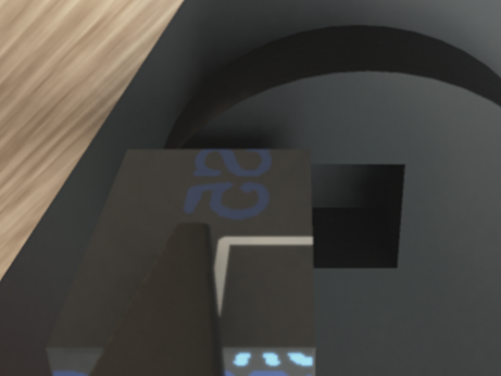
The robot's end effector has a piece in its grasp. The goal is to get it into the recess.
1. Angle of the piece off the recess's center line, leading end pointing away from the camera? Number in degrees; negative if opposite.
0

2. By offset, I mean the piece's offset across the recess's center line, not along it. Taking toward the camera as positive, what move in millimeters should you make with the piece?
-9.2 mm

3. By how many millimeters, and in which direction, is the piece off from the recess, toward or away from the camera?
9.2 mm toward the camera

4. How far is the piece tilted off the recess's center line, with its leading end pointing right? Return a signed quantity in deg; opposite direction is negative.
0

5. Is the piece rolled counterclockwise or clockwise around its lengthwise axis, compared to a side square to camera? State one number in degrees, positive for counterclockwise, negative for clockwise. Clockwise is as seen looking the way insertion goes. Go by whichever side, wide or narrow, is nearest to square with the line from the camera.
10

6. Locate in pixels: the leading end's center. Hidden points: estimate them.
(222, 206)

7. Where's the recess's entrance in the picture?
(319, 218)

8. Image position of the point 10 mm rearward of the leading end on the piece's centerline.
(217, 238)

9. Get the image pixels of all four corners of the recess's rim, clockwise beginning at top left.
(235, 163), (405, 163), (397, 268), (240, 268)

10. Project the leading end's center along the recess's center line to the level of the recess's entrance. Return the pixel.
(226, 180)
